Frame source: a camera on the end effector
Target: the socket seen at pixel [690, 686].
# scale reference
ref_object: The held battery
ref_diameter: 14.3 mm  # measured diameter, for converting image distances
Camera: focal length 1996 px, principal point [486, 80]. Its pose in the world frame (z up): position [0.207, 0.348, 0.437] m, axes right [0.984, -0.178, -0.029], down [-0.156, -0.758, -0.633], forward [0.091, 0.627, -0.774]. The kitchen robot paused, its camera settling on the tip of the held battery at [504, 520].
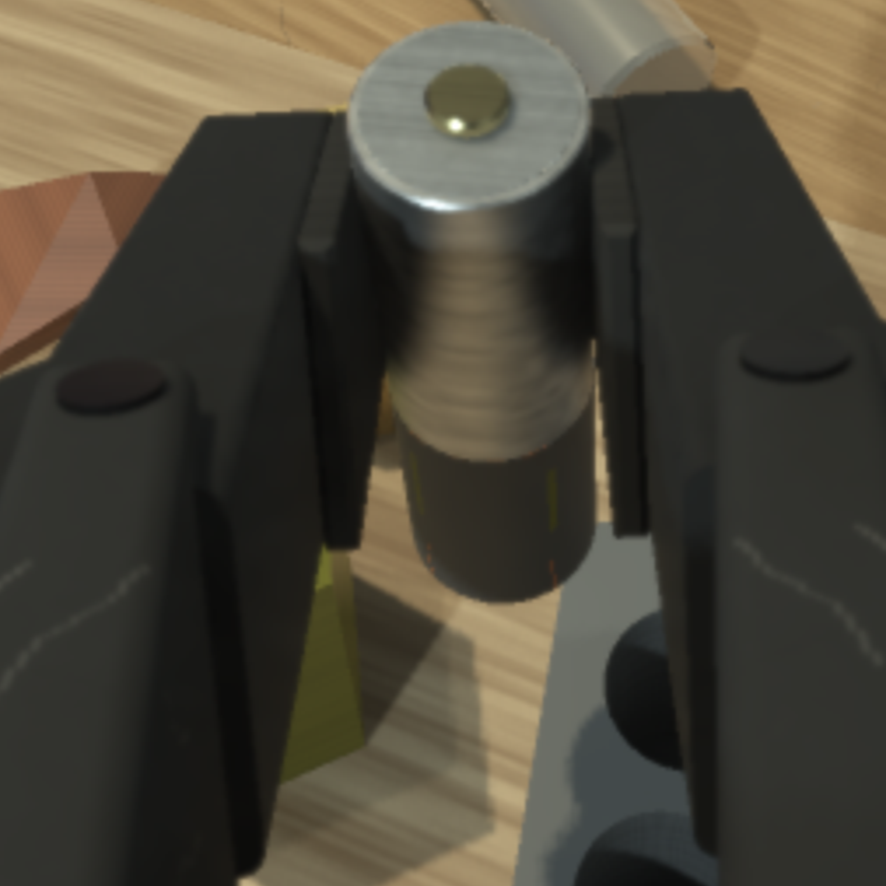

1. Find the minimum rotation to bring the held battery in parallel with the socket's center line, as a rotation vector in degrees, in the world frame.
[1, 1, 0]
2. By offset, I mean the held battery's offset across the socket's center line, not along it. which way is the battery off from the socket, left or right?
left
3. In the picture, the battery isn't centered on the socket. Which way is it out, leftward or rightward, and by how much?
Leftward, 15.9 mm
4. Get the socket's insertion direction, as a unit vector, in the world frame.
[0.00, 0.00, -1.00]
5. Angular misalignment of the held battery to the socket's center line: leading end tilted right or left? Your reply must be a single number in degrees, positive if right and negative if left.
1
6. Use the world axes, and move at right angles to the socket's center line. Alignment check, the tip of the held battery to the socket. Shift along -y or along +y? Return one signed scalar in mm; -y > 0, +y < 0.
3.3
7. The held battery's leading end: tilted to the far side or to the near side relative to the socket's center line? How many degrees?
near side, 1 degree
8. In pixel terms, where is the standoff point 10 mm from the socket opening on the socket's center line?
[696, 640]
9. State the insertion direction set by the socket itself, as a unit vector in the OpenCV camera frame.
[0.03, 0.63, 0.77]
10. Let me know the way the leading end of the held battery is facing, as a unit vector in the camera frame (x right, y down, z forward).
[0.05, 0.65, 0.76]
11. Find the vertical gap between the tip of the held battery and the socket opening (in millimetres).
31.6 mm
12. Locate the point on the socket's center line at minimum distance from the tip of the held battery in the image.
[710, 523]
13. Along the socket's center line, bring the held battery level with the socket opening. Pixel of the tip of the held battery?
[511, 683]
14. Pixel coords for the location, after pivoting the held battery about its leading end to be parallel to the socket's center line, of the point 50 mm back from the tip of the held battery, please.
[484, 120]
